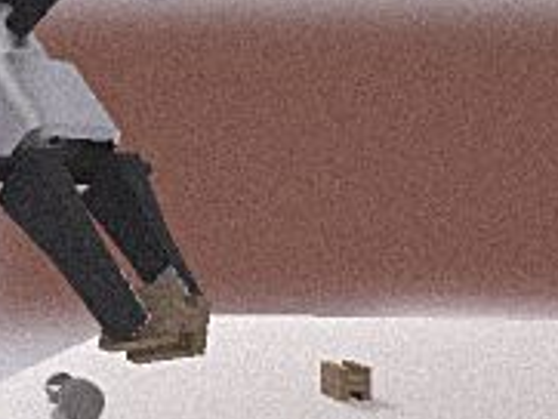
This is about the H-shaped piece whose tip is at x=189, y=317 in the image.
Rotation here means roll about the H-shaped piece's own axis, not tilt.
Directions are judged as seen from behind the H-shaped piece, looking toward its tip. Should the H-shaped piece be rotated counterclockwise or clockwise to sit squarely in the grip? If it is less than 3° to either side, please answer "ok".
Clockwise
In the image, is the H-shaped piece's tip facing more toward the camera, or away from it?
Toward
